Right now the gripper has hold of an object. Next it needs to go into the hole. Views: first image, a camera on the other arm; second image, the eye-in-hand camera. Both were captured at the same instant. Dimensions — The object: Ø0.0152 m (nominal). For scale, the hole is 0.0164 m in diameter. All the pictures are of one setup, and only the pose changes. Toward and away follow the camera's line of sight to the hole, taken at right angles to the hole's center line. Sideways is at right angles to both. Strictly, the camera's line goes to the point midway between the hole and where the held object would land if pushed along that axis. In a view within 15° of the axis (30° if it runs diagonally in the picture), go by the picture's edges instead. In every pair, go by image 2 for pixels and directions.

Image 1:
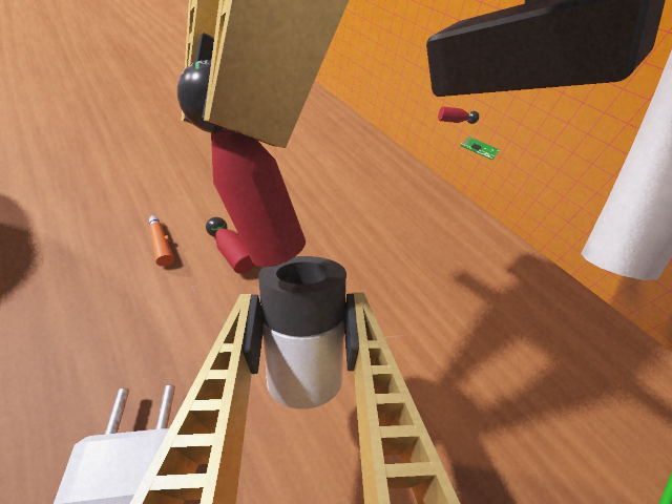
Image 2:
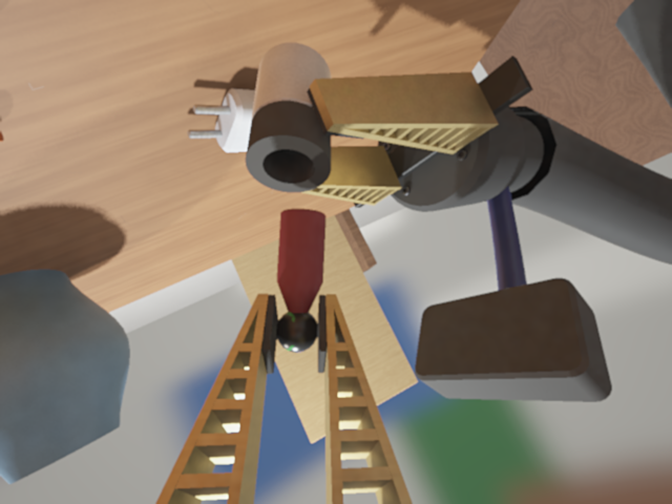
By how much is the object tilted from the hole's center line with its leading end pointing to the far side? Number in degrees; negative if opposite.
-19.5

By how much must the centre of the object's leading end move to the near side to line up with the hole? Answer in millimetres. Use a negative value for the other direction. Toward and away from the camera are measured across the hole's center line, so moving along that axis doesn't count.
9.5
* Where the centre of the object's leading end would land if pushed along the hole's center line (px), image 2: (304, 187)
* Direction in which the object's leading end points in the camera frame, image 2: [0.04, -0.99, 0.10]

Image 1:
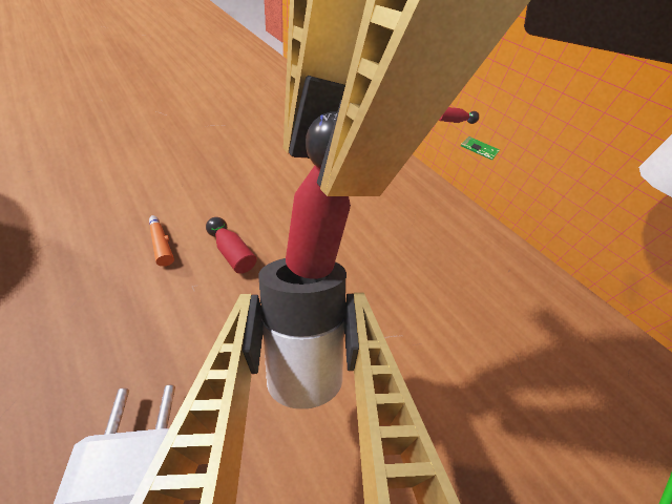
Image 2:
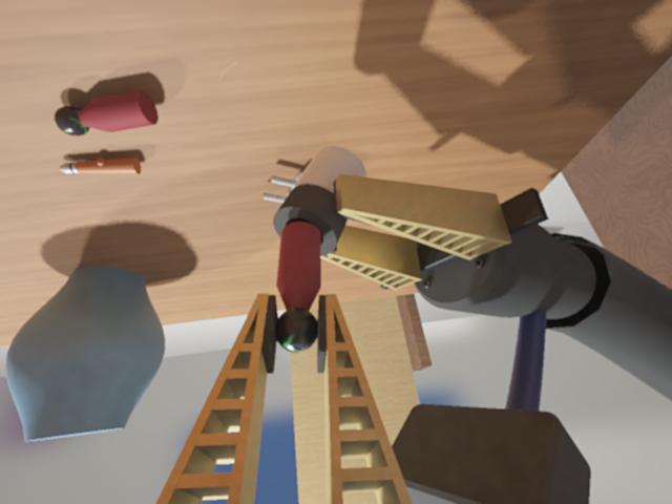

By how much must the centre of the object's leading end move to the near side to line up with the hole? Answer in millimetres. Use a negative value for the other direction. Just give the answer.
-2.3
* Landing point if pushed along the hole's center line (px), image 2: (303, 229)
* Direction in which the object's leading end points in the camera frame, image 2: [-0.03, -0.81, 0.59]

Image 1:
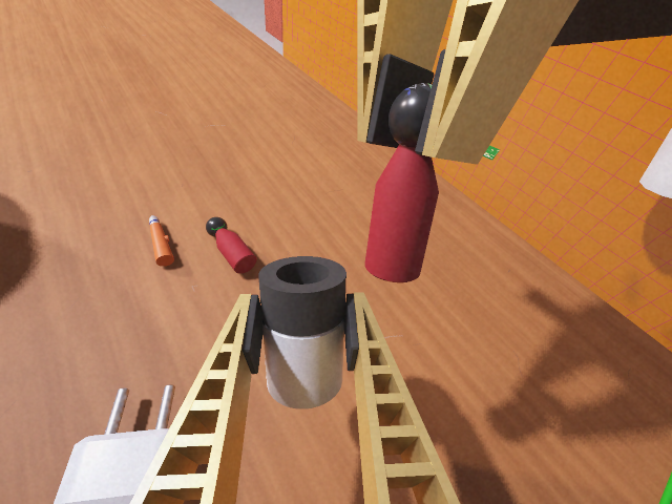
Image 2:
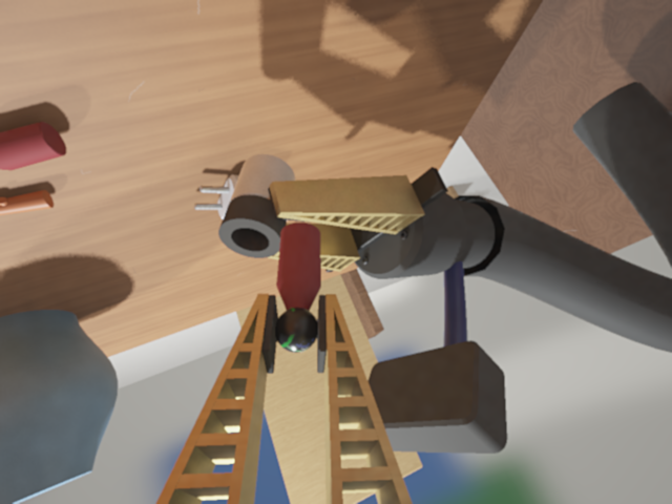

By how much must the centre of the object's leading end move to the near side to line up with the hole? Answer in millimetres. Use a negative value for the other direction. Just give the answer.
-19.6
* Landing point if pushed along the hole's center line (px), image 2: (303, 222)
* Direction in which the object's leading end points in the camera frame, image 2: [-0.03, -0.81, 0.59]

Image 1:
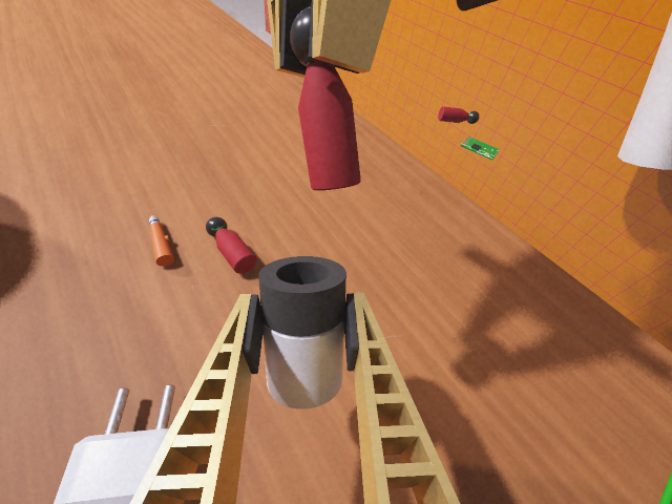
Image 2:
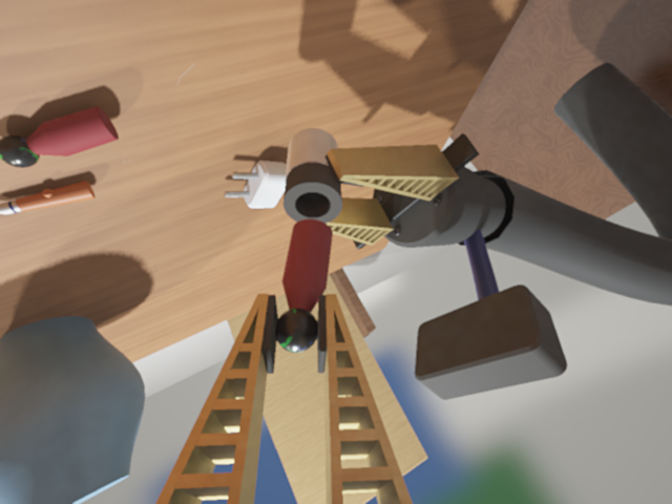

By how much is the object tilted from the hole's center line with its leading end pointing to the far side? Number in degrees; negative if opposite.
-6.1

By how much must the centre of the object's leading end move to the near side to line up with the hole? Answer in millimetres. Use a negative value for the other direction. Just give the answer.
-11.9
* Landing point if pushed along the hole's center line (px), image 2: (313, 185)
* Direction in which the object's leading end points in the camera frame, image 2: [0.09, -0.85, 0.52]

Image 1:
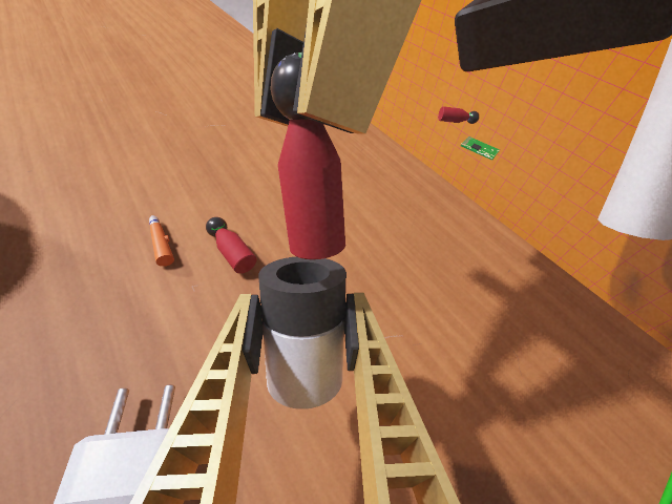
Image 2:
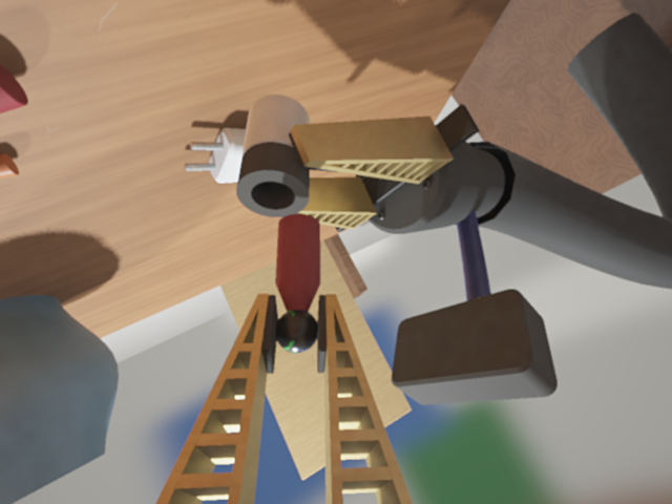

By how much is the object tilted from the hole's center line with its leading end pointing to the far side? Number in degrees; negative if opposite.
-6.4

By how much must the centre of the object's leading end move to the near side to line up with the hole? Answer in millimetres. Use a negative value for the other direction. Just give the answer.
0.2
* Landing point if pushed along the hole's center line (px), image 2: (300, 199)
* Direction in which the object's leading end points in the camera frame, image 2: [-0.03, -0.92, 0.40]
